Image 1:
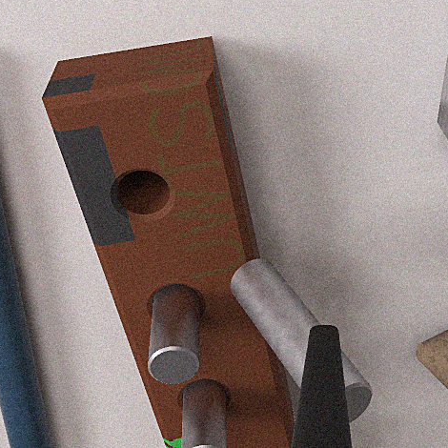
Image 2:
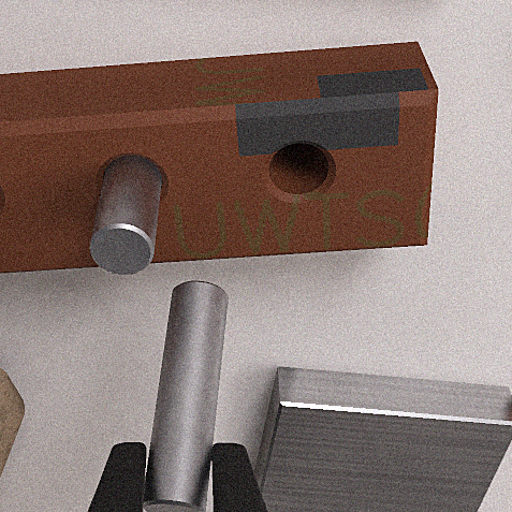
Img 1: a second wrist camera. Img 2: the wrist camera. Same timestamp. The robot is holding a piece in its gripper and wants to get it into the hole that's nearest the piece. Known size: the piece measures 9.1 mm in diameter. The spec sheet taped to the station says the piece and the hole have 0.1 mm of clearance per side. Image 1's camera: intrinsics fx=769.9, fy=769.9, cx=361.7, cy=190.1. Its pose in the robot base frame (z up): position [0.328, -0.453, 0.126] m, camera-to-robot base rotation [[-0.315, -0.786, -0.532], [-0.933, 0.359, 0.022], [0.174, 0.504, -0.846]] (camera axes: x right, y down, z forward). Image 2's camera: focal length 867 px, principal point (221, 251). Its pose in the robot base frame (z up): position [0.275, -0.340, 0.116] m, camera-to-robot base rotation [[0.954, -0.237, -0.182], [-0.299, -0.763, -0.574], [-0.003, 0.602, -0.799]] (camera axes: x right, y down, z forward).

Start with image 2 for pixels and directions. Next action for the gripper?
Tilt the piece's tail end 7 degrees right and 22 degrees toward the camera, pivoting on its tip. Shift the piece 16.3 mm right and 16.9 mm toward the camera. Then push it straight in.
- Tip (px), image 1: (251, 277)
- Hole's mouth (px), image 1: (143, 195)
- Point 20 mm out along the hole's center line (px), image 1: (134, 259)
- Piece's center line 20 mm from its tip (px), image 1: (303, 346)
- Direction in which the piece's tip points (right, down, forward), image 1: [-0.54, -0.50, 0.68]
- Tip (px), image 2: (200, 293)
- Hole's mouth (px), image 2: (299, 172)
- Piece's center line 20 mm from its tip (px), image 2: (185, 411)
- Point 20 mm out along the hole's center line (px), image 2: (309, 250)
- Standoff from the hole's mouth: 7.9 mm
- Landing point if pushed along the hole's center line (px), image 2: (201, 262)
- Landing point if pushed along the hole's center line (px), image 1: (249, 253)
